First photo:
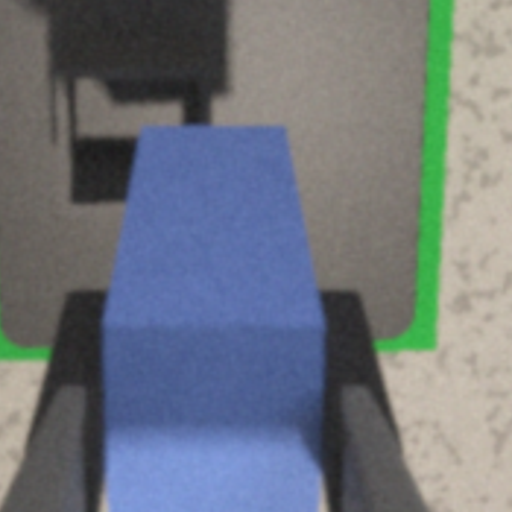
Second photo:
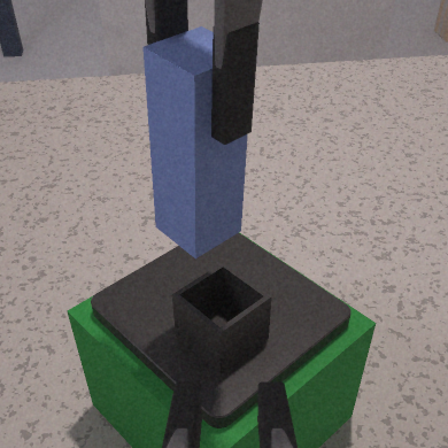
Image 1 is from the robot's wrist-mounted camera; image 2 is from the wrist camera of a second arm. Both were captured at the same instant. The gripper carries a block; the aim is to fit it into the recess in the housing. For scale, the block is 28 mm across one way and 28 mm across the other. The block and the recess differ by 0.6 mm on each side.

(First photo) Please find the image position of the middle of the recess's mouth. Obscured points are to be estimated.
(134, 142)

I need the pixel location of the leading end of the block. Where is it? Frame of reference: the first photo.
(213, 192)

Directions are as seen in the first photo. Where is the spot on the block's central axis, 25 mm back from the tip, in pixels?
(213, 241)

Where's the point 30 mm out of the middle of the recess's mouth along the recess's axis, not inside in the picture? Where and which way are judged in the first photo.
(132, 188)

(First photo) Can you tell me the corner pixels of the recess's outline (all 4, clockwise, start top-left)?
(66, 79), (199, 78), (200, 202), (71, 204)

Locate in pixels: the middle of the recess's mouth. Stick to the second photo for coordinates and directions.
(221, 295)

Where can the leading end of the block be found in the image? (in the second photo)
(198, 229)

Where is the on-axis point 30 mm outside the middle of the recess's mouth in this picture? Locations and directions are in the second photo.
(221, 248)

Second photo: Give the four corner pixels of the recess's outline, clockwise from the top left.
(179, 294), (223, 266), (264, 296), (220, 327)

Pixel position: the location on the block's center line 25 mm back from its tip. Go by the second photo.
(198, 185)

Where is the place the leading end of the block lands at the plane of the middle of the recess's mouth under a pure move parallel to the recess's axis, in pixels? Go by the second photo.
(200, 278)

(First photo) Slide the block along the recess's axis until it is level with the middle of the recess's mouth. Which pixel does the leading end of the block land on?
(206, 142)

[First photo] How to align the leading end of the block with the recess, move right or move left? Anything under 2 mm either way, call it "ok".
Left

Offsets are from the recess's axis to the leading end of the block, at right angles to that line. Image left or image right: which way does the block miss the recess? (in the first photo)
Image right

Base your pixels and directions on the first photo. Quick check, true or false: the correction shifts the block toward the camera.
True

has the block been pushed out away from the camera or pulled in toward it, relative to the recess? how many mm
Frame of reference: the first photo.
pushed out away from the camera, 1.2 mm
